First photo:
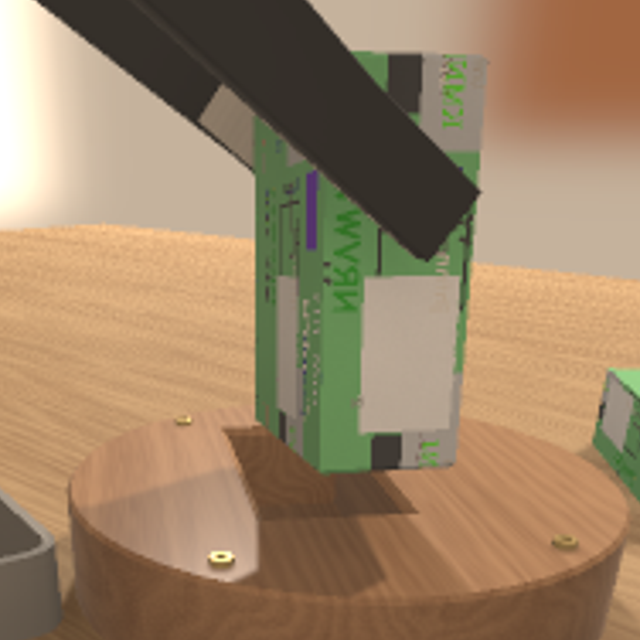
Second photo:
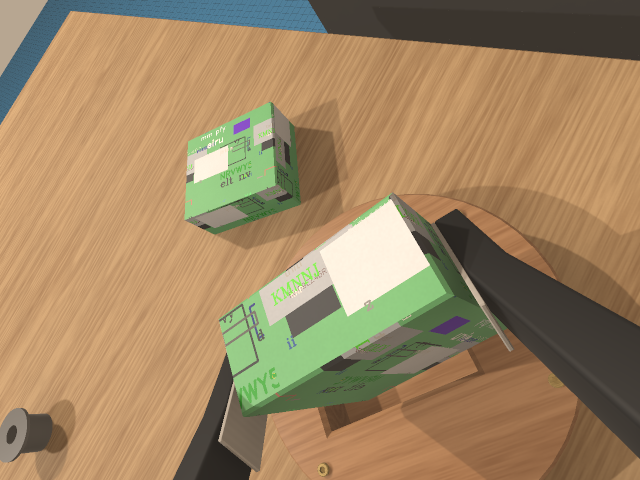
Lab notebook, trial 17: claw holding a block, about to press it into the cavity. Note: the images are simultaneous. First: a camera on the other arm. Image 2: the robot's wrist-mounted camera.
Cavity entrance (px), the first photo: [307, 464]
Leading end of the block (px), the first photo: [342, 442]
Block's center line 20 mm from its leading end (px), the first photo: [345, 349]
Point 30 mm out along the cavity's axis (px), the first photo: [312, 341]
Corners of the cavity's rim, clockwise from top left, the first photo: [227, 429], [339, 425], [408, 510], [264, 516]
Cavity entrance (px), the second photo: [383, 363]
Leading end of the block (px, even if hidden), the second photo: [418, 330]
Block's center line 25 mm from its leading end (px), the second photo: [390, 324]
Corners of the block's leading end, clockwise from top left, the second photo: [345, 335], [469, 260], [510, 323], [370, 396]
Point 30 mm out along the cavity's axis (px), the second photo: [354, 357]
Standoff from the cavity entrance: 12.3 mm
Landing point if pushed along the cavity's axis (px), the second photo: [426, 334]
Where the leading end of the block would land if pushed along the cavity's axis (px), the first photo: [339, 494]
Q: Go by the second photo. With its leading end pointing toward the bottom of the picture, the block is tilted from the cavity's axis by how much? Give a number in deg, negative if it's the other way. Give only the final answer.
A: -5
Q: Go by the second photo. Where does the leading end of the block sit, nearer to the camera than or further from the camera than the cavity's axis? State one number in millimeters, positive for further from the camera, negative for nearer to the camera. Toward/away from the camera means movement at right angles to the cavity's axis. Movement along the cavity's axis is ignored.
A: -14.2
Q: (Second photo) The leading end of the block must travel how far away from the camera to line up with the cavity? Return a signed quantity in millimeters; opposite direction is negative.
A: +14.2
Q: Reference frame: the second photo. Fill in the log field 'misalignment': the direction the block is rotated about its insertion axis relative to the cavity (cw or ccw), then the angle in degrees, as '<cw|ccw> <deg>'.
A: ccw 3
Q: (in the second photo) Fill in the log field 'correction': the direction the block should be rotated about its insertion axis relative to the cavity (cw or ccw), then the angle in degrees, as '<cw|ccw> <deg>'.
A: cw 3
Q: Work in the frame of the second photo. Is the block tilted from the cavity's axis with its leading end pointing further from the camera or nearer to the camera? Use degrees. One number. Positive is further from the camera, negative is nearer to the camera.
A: -5
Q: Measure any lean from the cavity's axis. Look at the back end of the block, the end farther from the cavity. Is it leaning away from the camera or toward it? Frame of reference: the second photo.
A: Away
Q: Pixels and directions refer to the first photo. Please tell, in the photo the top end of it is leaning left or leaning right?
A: left
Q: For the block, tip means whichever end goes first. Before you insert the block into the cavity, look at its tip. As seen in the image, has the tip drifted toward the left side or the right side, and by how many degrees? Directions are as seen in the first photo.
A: The right side, 2 degrees
